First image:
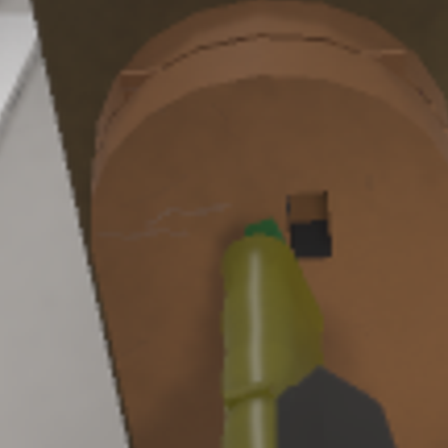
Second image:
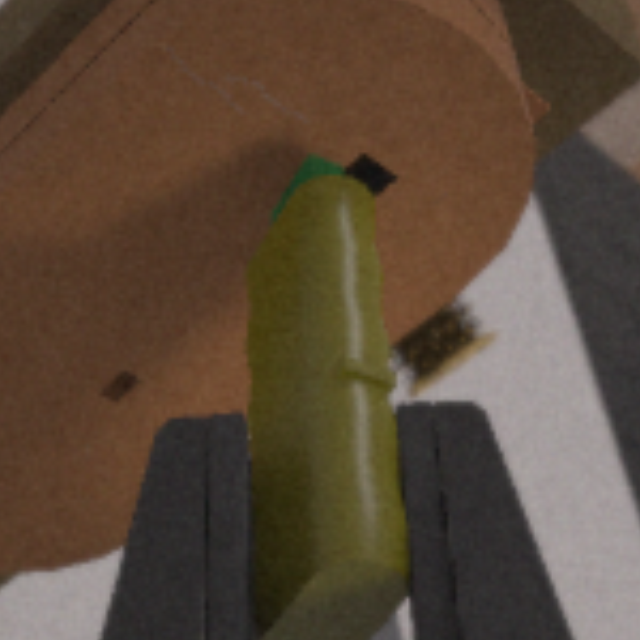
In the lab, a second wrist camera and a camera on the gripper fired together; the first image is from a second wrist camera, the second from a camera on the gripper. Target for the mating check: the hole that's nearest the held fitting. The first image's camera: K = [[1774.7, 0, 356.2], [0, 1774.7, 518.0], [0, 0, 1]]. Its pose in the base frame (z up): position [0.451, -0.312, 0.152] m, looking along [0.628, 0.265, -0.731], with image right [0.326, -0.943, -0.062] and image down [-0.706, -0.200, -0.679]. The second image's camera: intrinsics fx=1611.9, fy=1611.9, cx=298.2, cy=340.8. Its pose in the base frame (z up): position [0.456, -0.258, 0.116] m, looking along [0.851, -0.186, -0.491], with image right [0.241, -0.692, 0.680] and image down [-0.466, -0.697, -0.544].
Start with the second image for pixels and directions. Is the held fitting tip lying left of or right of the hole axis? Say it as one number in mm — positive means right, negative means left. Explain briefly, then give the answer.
Tip at x=306, y=188, hole at x=347, y=194
Gap along the axis ≈ 1.0 mm
Pushed straight in, it lands at x=305, y=177
Its miss has a component of 40.5 px left
Scale that way ≈ 17.02 px/mm
Offset = 40.5 / 17.02 = 2.4 mm
So: -2.4

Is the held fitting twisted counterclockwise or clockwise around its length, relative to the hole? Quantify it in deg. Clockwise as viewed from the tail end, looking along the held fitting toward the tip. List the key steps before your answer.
Across its tip, its midline runs from x=289, y=182 to x=322, y=194
Matched to the hole, that would run from x=292, y=178 to x=319, y=198
So it's rolled about 16° counterclockwise
So: 16 deg counterclockwise

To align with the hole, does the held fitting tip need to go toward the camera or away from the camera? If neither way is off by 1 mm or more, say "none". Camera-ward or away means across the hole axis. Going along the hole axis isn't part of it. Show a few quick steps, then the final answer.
The second image: tip at x=306, y=188, hole at x=347, y=194
The first image: tip at x=272, y=247, hole at x=309, y=226
Let g be the gap along the axis, d the offset away from the second image's camera, and s the offset to the right in the second image
s ≈ -2.4 mm
In the second image it looks -0.5 mm out along the axis: 0.63 g + 0.78 d + 0.02 s = -0.5
In the first image it looks -2.6 mm across the axis (right is positive): 0.76 d + 0.65 s = -2.6
Solving: g = 1.0 mm, d = -1.4 mm
So: Away

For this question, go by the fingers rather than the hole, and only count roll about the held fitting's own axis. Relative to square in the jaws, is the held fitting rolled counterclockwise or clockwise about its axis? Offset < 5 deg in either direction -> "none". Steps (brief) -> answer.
Across its tip, its midline runs from x=289, y=182 to x=322, y=194
Square in the fingers, that would run from x=287, y=189 to x=324, y=187
So it's rolled about 30° clockwise
So: Clockwise
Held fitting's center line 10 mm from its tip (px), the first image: x=274, y=343
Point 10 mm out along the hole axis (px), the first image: x=313, y=321
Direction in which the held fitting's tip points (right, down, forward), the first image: [-0.05, -0.73, 0.68]
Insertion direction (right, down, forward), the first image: [-0.05, -0.73, 0.68]
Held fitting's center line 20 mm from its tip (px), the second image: x=320, y=444
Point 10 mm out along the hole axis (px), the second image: x=357, y=308
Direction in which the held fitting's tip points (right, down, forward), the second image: [-0.03, -0.70, 0.72]
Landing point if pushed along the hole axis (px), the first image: x=272, y=238
